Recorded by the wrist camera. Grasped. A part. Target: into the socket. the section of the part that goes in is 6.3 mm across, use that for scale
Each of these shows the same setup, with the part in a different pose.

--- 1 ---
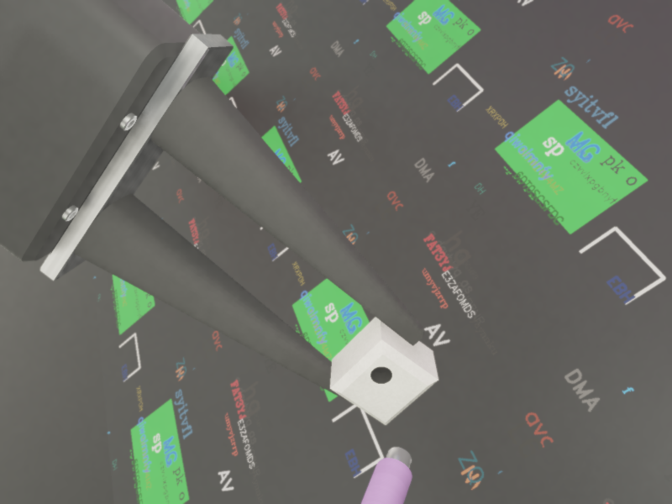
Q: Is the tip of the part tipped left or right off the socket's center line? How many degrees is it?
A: 19.7 degrees right
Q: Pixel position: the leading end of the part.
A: [399, 456]

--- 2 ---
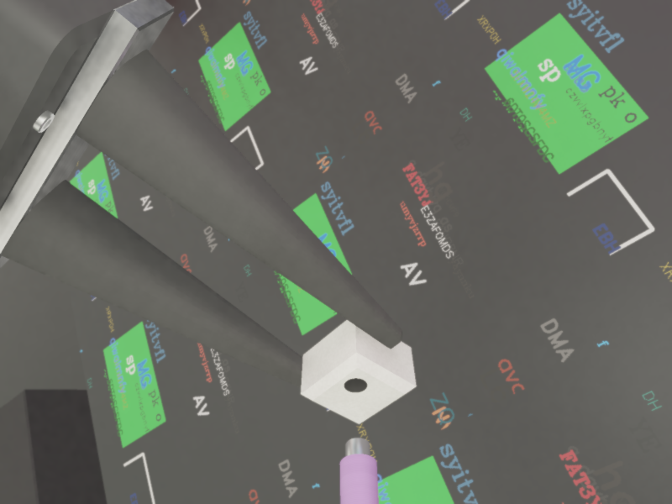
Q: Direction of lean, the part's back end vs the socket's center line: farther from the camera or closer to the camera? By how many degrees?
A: 0.0 degrees
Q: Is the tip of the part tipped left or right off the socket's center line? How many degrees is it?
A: 0.0 degrees
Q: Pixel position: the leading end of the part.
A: [357, 444]
